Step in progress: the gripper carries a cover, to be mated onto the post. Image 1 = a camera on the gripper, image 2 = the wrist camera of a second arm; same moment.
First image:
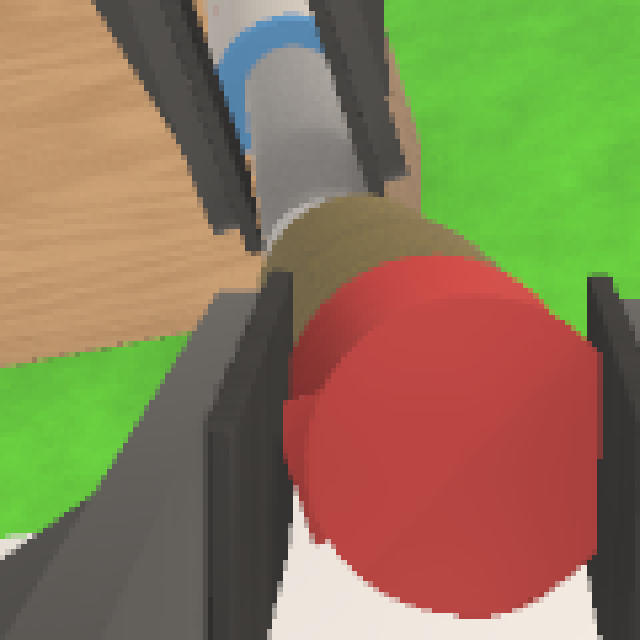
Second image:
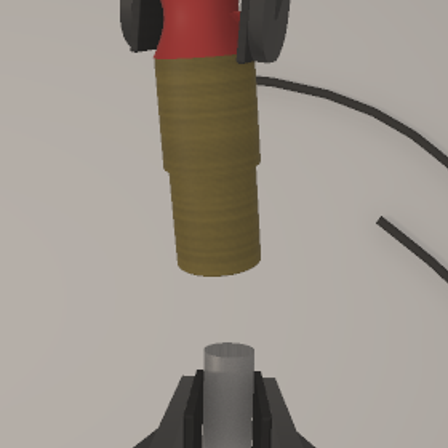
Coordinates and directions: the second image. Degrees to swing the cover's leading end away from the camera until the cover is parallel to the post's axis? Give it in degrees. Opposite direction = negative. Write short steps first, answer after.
If it were straight, the cover would be seen about 80° from end-on
It's seen about 69° from end-on
Its rear end leans 80 - 69 = 11° nearer to the camera, so its leading end points further from the camera
=> -11

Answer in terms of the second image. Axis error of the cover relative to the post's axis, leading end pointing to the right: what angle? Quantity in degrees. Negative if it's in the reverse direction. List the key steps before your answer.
Leading end at (219, 261)
50 mm back along its center line: (201, 13)
If it were straight, that would be at (225, 16)
The difference has a component of 22.6 px to the left
At about 5.12 px/mm, that's 22.6 / 5.12 = 4.4 mm
Its rear end leans asin(4.4 / 50) = 5° that way, so its leading end points to the right
=> 5

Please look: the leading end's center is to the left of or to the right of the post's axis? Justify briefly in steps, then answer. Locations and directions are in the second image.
Leading end at (219, 261), post at (229, 349)
Gap along the axis ≈ 20.0 mm
Pushed straight on, it lands at (217, 354)
Its miss has a component of 11.8 px to the left
Scale that way ≈ 4.68 px/mm
Offset = 11.8 / 4.68 = 2.5 mm
=> Left

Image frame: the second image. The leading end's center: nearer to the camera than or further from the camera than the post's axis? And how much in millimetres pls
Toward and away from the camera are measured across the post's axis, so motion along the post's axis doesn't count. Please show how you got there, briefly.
The second image: leading end at (219, 261), post at (229, 349)
The first image: leading end at (360, 296), post at (325, 256)
Let g be the gap along the axis, d the offset away from the second image's camera, and s the offset to the right in the second image
s ≈ -2.5 mm
In the second image it looks 18.1 mm out along the axis: 0.95 g + 0.3 d = 18.1
In the first image it looks 3.9 mm out along the axis: 0.35 g + 0.93 d + 0.11 s = 3.9
Solving: g = 20.0 mm, d = -3.0 mm
=> Nearer, 3.0 mm

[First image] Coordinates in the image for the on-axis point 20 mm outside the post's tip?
(342, 338)

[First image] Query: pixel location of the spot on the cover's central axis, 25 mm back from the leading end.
(398, 352)

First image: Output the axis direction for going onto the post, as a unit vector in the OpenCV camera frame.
[-0.12, -0.19, 0.97]

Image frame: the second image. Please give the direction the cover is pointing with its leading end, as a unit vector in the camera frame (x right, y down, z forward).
[0.06, 0.94, 0.34]

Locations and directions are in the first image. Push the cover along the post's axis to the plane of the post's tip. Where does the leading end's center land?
(342, 218)

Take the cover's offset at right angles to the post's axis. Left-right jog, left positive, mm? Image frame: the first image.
2.2 mm

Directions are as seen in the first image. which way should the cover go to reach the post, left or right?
left
